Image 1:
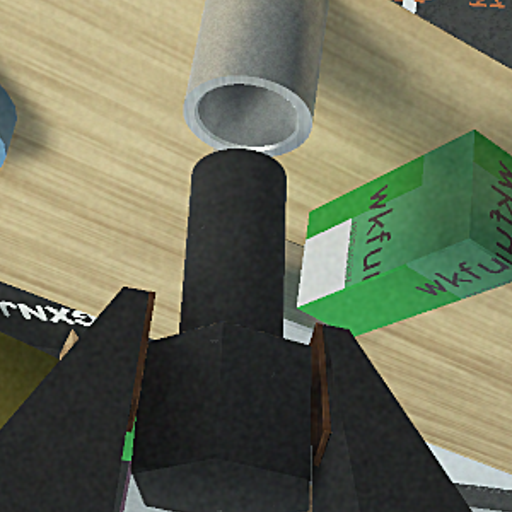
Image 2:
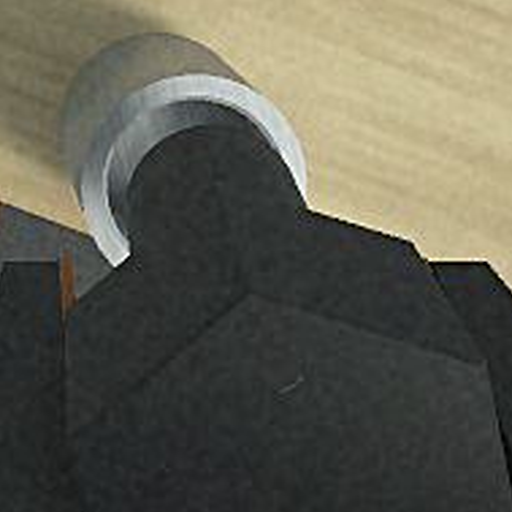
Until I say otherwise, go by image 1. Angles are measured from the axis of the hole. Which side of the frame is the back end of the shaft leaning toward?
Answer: Right

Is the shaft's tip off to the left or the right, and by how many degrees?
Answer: The left, 5°

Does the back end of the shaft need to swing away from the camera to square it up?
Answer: Yes

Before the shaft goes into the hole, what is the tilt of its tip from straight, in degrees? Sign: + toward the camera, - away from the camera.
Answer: -3°

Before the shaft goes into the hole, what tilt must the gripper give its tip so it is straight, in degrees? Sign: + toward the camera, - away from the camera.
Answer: +3°

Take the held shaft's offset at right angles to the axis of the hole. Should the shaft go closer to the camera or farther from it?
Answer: Closer

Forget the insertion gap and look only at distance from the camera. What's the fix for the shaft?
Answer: Move it toward the camera.

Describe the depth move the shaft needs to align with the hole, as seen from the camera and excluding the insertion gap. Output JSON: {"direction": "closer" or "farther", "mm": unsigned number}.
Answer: {"direction": "closer", "mm": 1.2}
